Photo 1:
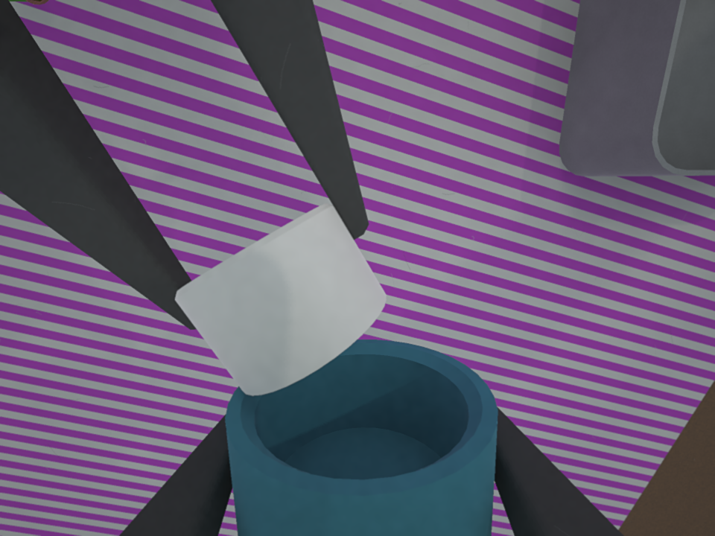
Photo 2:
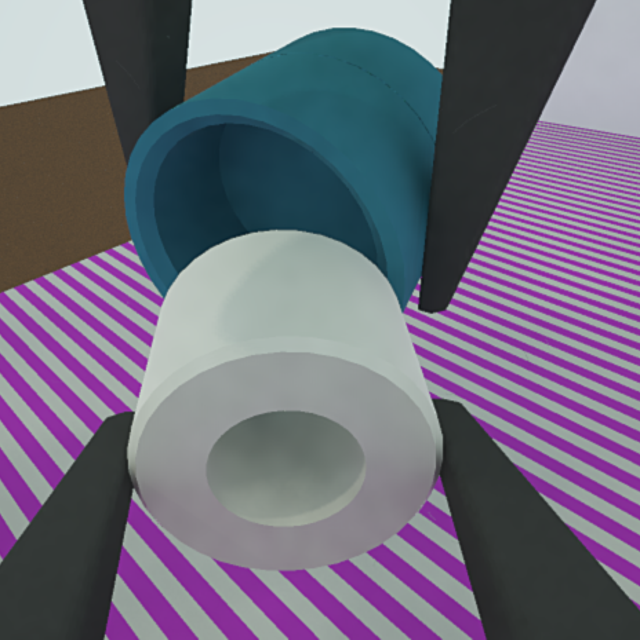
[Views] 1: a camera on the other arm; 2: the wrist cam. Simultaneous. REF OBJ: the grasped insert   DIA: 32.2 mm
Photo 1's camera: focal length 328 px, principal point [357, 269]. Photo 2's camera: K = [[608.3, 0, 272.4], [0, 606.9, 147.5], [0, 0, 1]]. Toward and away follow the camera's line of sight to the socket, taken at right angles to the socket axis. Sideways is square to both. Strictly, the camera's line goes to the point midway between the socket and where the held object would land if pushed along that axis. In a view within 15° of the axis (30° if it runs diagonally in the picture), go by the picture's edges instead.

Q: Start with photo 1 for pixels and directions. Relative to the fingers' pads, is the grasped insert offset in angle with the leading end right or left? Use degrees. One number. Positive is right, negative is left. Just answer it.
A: 0
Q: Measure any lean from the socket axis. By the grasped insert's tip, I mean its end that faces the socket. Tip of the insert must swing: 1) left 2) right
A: 1
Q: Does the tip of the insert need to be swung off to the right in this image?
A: No.
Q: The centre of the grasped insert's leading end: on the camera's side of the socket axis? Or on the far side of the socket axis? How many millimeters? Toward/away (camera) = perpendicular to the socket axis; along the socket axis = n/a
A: far side, 7.2 mm
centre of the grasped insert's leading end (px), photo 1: [314, 334]
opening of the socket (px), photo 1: [360, 387]
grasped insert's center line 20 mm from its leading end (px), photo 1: [257, 247]
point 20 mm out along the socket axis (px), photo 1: [357, 280]
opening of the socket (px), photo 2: [249, 248]
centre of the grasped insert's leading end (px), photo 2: [280, 336]
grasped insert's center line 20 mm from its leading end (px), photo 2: [286, 467]
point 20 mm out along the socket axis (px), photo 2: [165, 336]
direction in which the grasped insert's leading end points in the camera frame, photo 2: [-0.02, -0.38, 0.93]
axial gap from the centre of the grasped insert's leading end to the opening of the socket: 7.9 mm
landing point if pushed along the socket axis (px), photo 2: [305, 301]
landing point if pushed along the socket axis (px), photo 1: [316, 371]
